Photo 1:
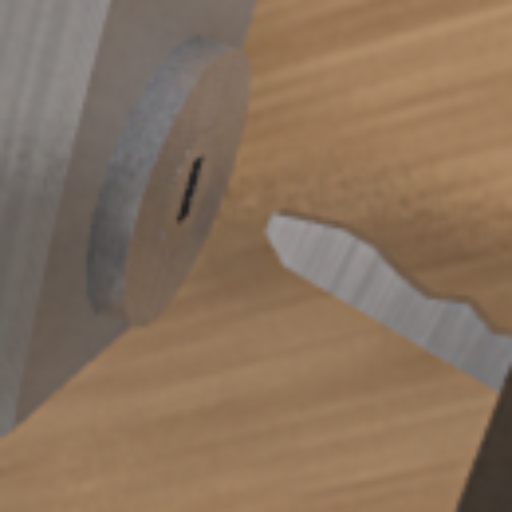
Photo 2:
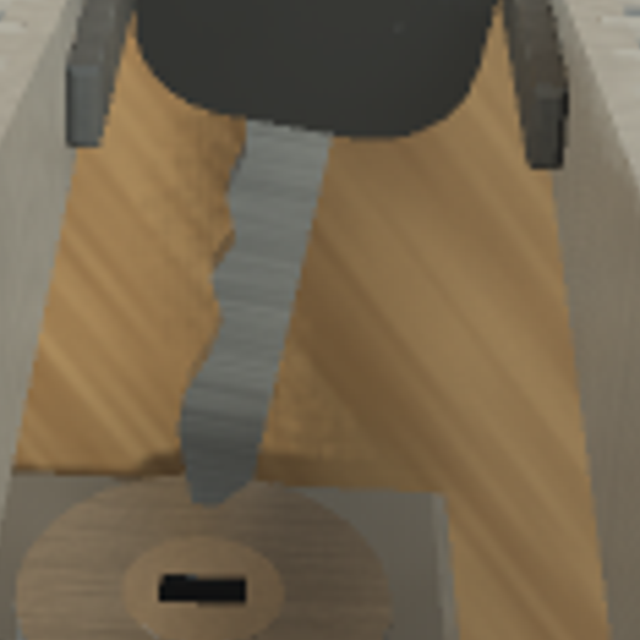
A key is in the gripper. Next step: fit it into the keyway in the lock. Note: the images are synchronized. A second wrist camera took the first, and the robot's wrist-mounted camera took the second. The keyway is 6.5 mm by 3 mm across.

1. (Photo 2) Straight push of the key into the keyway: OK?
No. Tilt the key's tail end 9 deg left and 5 deg farther from the camera, pivoting on its tip. Then guide it straight in.
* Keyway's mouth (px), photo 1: (189, 189)
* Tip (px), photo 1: (274, 219)
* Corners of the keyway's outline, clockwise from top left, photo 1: (193, 160), (204, 154), (186, 216), (175, 224)
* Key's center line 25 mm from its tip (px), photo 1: (503, 354)
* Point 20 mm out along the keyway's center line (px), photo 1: (385, 260)
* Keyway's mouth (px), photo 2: (202, 590)
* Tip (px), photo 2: (204, 492)
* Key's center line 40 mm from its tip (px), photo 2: (308, 19)
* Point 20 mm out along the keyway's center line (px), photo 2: (207, 363)
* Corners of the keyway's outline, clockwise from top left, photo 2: (160, 574), (247, 578), (245, 606), (157, 601)
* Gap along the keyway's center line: 8.7 mm
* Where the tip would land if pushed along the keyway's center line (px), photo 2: (203, 588)
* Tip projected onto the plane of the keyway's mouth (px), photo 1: (190, 188)
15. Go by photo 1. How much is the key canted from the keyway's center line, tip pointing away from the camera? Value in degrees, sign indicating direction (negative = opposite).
1
